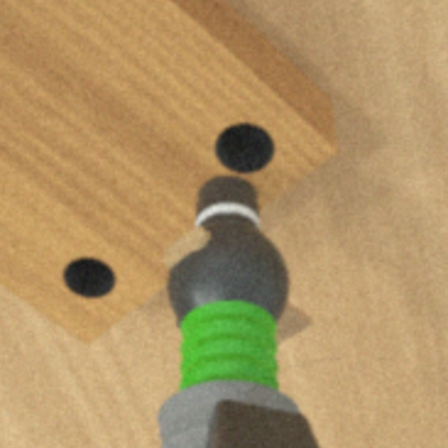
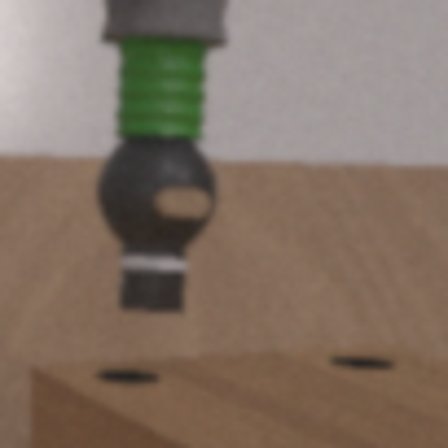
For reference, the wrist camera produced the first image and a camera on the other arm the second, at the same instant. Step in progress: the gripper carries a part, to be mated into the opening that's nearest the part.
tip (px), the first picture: (227, 195)
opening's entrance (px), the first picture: (244, 148)
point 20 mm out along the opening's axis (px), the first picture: (242, 230)
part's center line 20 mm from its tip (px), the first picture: (228, 309)
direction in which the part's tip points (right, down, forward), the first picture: [0.02, -0.85, 0.53]
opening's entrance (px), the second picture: (127, 376)
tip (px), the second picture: (151, 312)
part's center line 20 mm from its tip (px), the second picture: (157, 162)
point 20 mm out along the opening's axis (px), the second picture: (129, 227)
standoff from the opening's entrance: 8.5 mm
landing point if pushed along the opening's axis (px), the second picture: (150, 375)
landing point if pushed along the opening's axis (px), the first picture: (229, 163)
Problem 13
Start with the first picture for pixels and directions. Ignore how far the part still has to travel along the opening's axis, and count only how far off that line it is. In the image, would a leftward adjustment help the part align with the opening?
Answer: No
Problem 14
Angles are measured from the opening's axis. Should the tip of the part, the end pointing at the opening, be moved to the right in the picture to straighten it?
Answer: Yes
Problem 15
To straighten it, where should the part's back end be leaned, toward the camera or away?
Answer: It should be leaned toward the camera.
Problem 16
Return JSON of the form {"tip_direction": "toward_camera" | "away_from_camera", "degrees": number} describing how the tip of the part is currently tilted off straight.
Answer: {"tip_direction": "toward_camera", "degrees": 11}
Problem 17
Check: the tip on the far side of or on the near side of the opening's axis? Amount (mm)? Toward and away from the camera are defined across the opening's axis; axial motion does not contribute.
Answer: 2.6 mm to the far side
